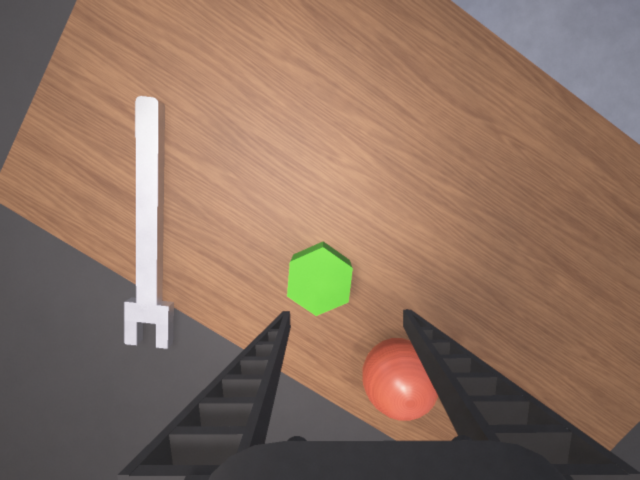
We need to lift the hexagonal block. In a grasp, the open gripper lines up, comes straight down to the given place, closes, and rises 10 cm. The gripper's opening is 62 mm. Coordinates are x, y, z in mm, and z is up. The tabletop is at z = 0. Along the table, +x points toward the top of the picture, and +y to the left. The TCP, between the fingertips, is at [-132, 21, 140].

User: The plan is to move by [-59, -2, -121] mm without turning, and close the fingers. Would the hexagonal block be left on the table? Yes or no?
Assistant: Yes

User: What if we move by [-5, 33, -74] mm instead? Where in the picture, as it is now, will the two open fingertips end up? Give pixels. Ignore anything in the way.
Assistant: [260, 284] and [338, 283]

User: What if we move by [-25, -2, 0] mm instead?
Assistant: [295, 359] and [404, 358]

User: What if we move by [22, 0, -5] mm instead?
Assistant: [290, 278] and [402, 276]

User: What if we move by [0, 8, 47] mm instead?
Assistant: [258, 370] and [412, 368]

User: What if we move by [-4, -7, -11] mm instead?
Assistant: [304, 317] and [409, 316]

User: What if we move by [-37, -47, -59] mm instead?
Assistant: [361, 332] and [443, 331]

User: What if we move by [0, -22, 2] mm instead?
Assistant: [329, 321] and [444, 320]
